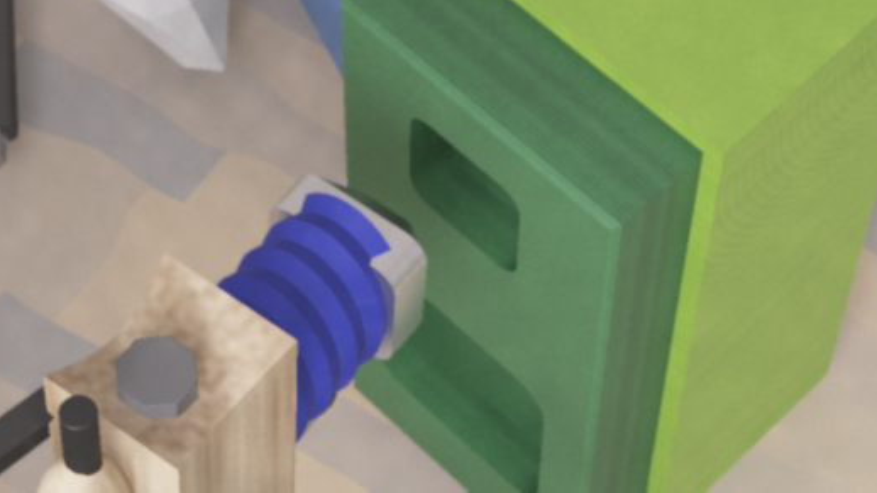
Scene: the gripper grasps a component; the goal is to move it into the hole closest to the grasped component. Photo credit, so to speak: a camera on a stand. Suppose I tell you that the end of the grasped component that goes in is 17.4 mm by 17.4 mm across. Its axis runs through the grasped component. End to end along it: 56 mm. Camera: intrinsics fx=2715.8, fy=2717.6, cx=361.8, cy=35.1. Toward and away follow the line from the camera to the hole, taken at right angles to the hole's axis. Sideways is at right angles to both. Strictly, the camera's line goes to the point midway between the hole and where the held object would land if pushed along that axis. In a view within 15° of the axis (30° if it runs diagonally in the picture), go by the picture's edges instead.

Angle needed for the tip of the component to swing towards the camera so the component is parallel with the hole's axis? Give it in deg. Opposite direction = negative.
7
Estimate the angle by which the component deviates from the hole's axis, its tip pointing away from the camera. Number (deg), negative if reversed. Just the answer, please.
7
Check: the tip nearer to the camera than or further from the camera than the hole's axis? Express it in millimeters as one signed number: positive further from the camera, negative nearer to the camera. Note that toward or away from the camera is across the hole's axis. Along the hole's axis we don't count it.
-7.6
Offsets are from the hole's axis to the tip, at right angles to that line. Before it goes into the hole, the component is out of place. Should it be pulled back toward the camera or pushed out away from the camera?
Pushed out
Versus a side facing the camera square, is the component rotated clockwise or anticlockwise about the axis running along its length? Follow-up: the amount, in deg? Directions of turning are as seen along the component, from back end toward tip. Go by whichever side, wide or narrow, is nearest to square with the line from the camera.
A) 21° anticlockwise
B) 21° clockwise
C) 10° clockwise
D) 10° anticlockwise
A
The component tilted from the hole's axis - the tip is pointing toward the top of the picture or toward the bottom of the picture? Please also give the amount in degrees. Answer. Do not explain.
Up, 6°
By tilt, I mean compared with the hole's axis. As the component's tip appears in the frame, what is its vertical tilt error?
Tip tilted up
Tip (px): x=383, y=226
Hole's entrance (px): x=463, y=196
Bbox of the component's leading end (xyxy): [353, 187, 413, 265]
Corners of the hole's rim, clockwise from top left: x=410, y=109, x=520, y=202, x=515, y=280, x=410, y=189
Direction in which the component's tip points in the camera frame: [0.60, -0.61, 0.51]
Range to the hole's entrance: 31.7 cm
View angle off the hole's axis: 68°
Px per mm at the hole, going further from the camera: 3.3
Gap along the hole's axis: 13.0 mm
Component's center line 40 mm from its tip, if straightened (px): x=115, y=454
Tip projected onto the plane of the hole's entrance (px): x=464, y=157
